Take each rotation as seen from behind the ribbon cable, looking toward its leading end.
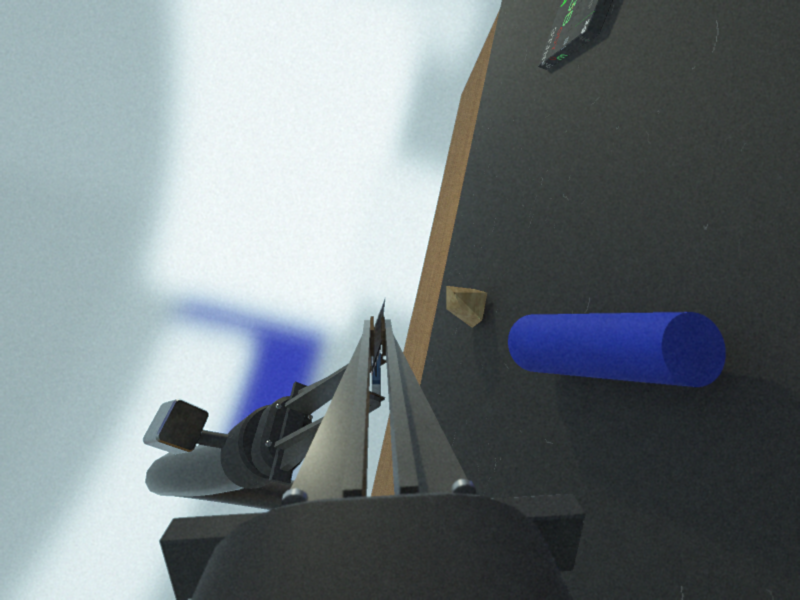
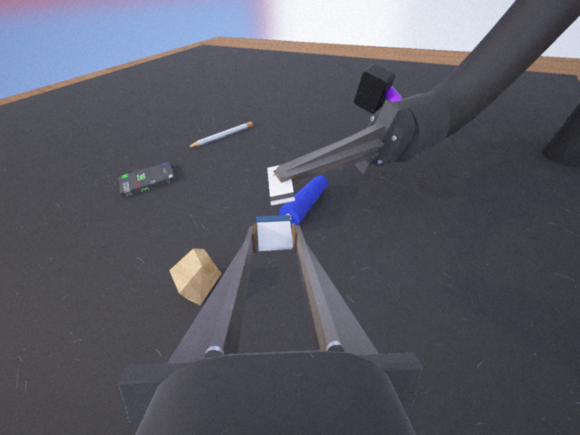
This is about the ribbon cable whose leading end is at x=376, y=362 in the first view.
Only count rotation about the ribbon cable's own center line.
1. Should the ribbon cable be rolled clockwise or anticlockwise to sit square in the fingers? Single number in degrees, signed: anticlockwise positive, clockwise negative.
16
